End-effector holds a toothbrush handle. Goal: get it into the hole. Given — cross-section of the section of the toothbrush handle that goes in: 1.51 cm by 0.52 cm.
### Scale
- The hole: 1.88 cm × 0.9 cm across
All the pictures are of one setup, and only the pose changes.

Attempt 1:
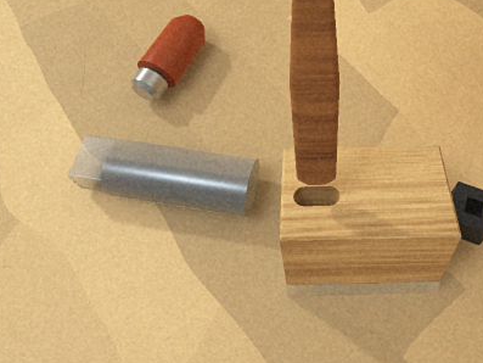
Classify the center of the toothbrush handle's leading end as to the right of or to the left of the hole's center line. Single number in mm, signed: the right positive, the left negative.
0
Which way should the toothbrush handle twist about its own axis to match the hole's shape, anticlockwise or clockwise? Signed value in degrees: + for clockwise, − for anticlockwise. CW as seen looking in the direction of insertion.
0
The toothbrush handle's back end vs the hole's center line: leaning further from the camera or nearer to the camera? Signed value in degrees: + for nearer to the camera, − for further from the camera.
0
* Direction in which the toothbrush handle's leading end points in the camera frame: [0.00, 0.67, 0.75]

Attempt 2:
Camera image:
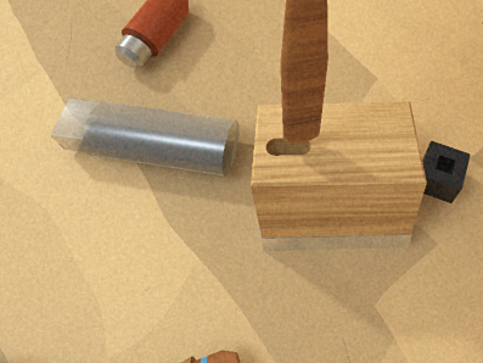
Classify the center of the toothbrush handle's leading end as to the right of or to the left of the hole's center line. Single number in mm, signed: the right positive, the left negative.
6
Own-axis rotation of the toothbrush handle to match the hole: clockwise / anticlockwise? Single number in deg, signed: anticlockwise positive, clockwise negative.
-13
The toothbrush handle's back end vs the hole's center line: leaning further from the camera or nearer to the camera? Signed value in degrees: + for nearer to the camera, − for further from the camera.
12
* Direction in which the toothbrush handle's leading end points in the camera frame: [-0.06, 0.50, 0.86]

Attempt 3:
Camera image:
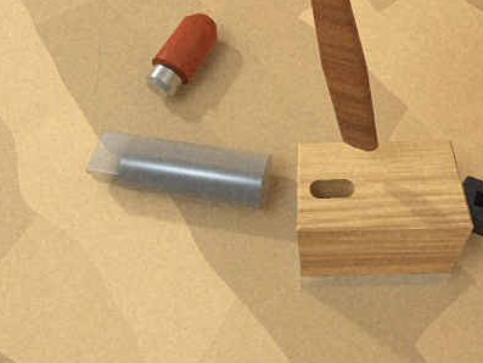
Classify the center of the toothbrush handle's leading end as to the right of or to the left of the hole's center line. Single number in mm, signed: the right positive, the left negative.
11
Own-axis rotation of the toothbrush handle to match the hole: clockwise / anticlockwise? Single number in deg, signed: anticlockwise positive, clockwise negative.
26
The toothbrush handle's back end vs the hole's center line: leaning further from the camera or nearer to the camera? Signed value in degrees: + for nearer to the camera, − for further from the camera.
10
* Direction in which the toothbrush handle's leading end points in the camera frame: [0.16, 0.53, 0.83]
